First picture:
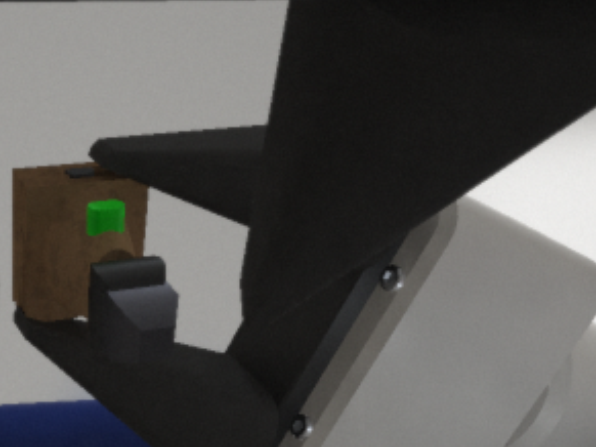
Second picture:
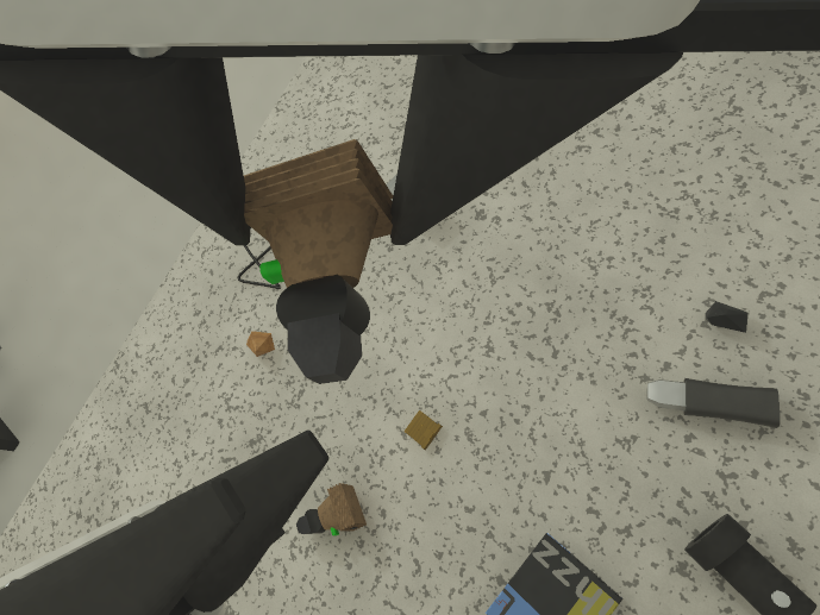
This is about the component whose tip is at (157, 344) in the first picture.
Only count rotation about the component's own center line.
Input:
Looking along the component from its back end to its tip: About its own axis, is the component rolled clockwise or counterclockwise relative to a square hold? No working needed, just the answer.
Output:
Clockwise
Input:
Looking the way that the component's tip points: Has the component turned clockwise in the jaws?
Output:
Yes
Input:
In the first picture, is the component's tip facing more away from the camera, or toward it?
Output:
Toward
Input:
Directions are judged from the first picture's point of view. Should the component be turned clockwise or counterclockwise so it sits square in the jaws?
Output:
Clockwise
